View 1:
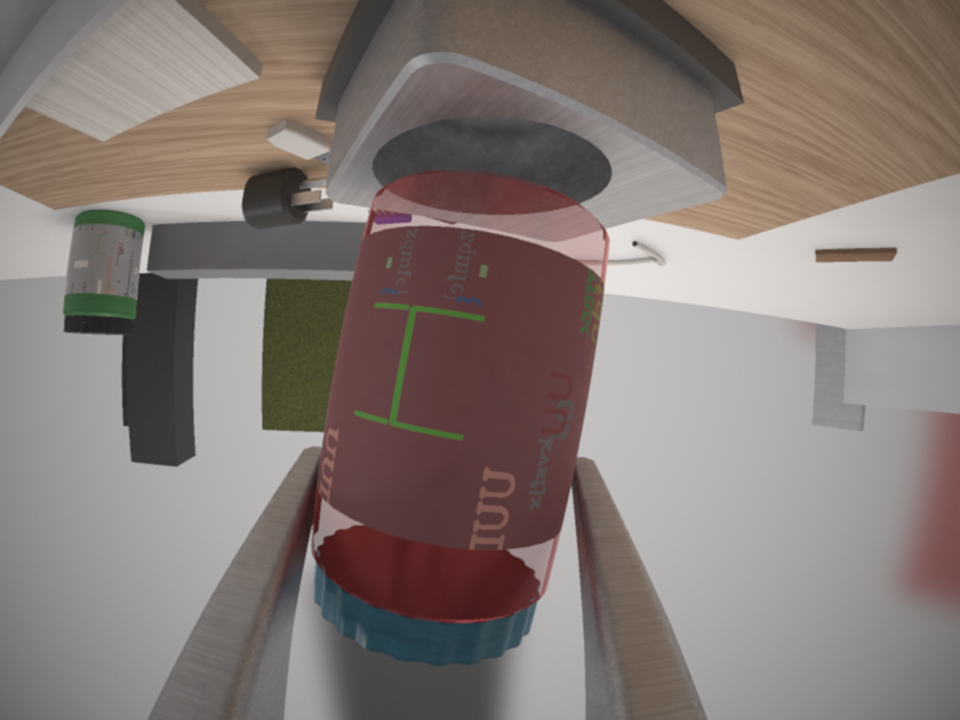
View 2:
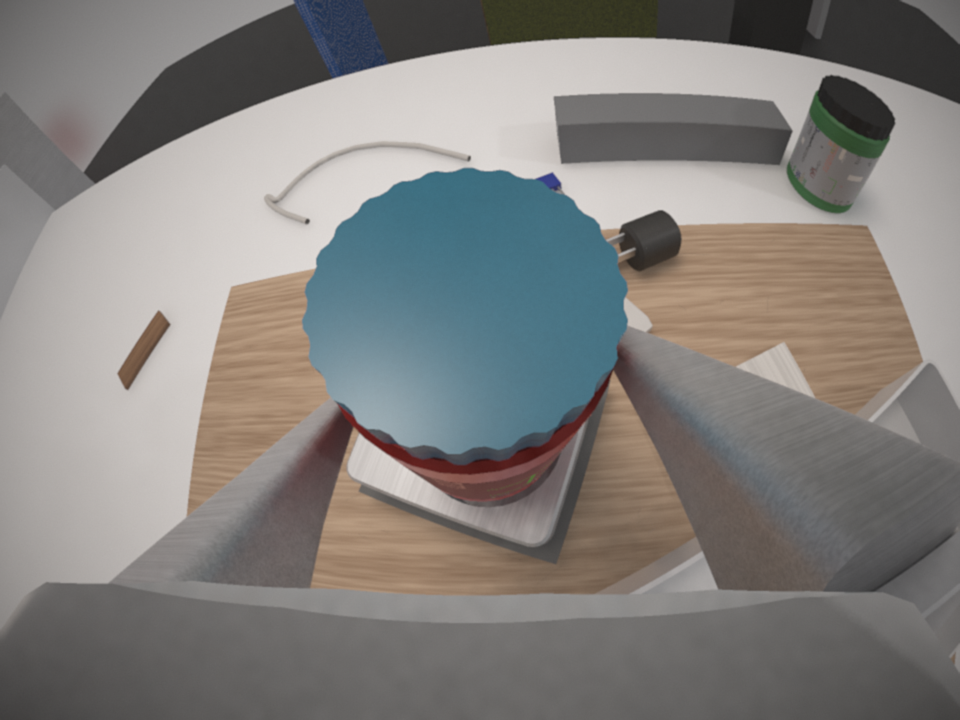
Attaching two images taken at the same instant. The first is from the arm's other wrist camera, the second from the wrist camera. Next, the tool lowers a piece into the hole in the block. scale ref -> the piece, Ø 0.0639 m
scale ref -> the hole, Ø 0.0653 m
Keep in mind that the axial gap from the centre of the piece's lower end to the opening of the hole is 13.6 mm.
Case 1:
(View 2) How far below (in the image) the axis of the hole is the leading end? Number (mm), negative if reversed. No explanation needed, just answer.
-0.6

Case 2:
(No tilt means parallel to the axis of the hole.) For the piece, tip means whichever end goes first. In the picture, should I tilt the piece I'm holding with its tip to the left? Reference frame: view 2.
No

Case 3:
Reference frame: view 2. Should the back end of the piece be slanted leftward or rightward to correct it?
It should be slanted leftward.

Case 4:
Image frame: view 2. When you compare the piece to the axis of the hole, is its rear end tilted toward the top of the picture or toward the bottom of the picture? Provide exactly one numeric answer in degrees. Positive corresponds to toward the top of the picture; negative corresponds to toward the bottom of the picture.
-2

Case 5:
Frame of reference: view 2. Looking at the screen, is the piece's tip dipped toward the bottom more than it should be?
No
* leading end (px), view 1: (490, 223)
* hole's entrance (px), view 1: (491, 177)
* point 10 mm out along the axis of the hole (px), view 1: (491, 210)
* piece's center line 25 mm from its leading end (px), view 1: (474, 313)
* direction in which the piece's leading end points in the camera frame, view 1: [0.18, -0.98, 0.05]
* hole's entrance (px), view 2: (488, 431)
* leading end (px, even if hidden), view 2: (481, 422)
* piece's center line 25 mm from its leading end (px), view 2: (479, 405)
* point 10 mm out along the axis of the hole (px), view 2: (483, 426)
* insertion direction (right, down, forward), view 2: [0.19, 0.39, 0.90]
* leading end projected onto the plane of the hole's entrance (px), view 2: (487, 430)
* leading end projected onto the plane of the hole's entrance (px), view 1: (492, 178)
